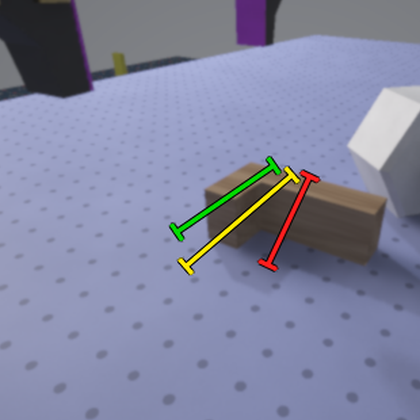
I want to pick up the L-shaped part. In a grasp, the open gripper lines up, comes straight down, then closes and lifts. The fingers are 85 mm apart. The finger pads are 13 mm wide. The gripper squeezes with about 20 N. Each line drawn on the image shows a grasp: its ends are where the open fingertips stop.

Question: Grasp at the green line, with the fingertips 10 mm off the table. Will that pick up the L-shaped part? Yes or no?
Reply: No
